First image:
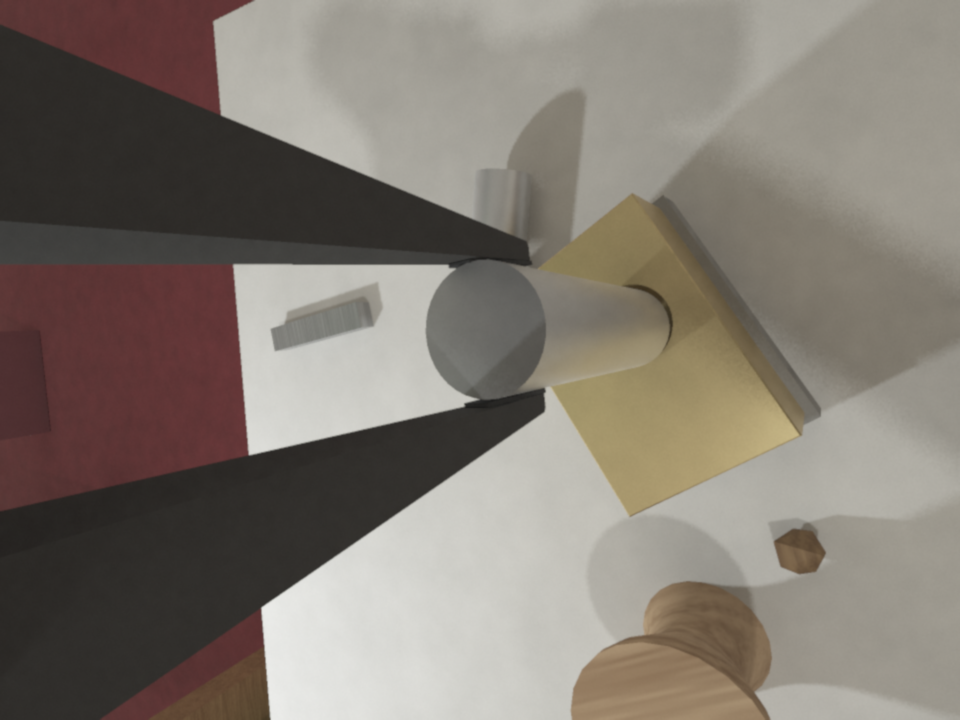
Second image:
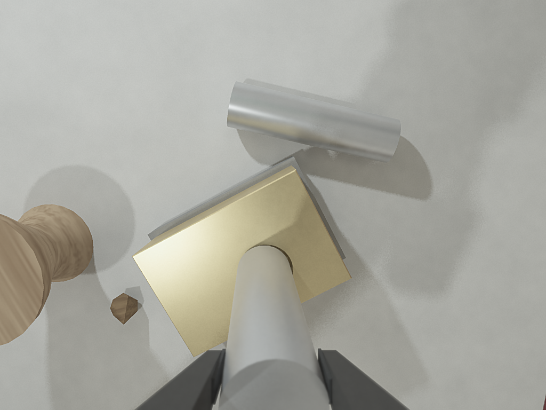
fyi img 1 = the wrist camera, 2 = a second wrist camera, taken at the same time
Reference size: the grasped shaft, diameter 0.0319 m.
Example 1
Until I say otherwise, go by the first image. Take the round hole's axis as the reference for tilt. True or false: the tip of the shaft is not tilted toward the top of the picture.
True
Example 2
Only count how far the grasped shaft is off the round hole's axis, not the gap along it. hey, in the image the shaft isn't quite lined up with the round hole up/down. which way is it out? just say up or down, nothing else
down
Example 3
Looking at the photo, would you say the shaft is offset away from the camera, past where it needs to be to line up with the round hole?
Yes
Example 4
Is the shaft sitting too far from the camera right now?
Yes
